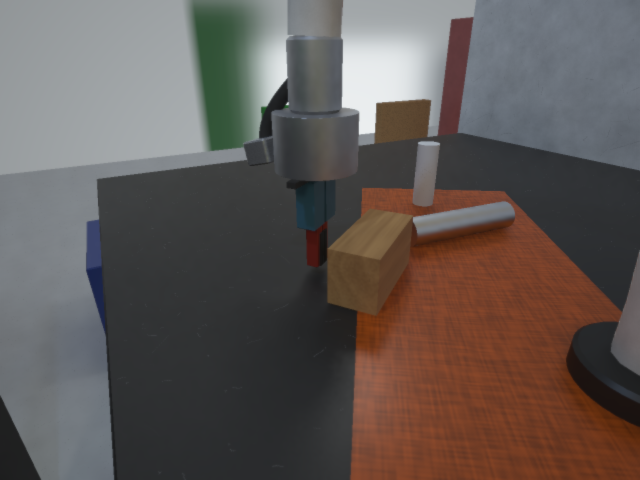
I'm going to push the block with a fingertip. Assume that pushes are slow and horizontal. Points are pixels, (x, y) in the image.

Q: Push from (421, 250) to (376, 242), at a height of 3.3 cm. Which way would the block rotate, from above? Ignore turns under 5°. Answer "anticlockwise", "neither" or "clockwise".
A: anticlockwise
